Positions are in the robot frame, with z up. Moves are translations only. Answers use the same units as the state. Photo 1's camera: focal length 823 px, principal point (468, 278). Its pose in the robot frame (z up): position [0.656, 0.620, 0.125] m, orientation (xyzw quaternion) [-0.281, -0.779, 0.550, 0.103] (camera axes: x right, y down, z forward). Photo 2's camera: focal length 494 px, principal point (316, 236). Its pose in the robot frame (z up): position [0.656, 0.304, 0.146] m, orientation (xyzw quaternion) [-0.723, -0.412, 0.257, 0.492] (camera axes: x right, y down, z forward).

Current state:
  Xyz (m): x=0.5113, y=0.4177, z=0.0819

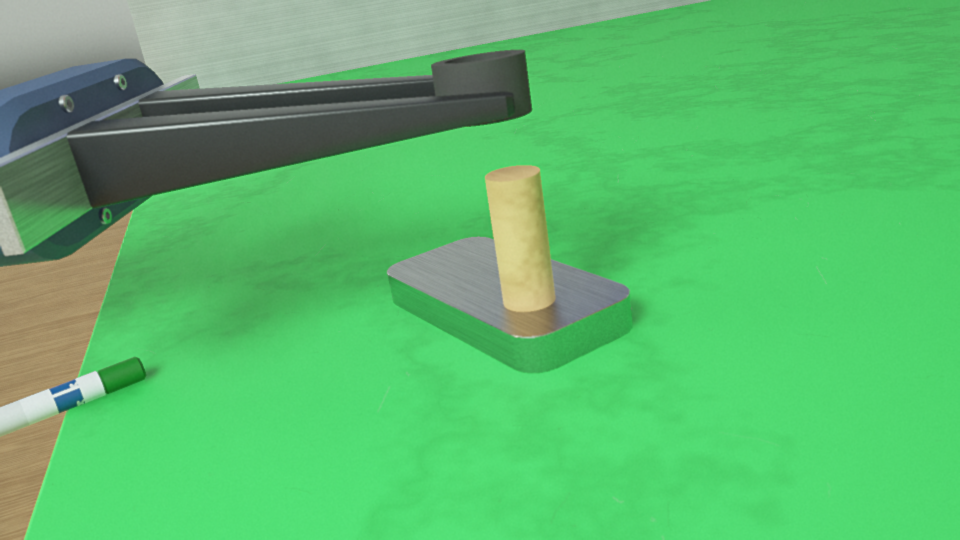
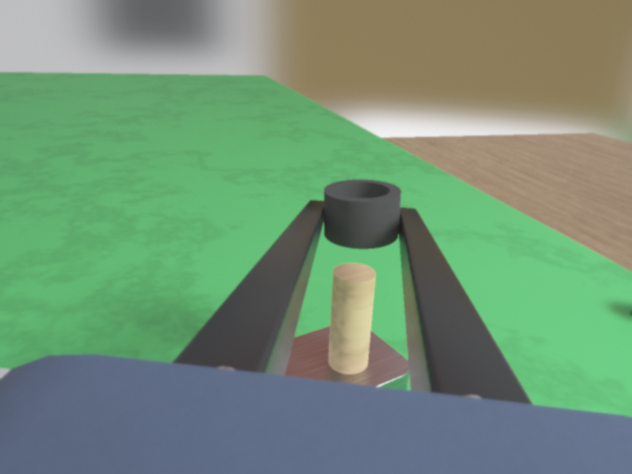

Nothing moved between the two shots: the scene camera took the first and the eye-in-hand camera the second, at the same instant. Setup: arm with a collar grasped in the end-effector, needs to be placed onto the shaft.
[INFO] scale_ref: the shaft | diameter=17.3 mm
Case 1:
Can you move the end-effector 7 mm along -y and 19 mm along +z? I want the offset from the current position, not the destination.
x=0.0000, y=-0.0070, z=0.0190
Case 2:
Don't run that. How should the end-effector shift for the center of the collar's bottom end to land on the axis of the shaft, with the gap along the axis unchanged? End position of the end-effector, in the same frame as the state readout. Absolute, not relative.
x=0.5060, y=0.4198, z=0.0819
